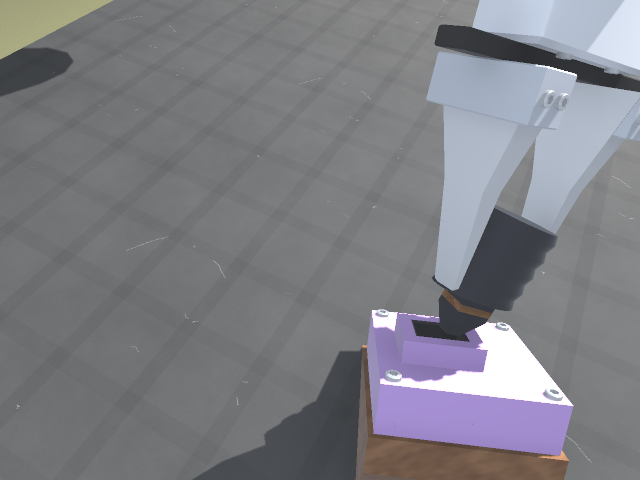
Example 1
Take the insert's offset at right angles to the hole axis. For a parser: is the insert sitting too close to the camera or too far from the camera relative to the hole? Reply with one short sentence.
It is too close to the camera.
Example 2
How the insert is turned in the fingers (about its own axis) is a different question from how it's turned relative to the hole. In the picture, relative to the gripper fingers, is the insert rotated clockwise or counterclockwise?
It's rotated clockwise.
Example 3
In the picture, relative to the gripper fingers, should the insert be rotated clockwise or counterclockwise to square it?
It should be rotated counterclockwise.
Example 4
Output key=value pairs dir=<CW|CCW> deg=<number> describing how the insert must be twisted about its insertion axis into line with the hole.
dir=CW deg=26
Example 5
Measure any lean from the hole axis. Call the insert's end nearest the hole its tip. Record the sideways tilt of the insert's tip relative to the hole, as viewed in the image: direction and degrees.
Left, 20°
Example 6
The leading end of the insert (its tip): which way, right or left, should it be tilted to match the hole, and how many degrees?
Right, 20°
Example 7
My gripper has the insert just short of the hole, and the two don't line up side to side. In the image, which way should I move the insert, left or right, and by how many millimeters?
Left, 4 mm
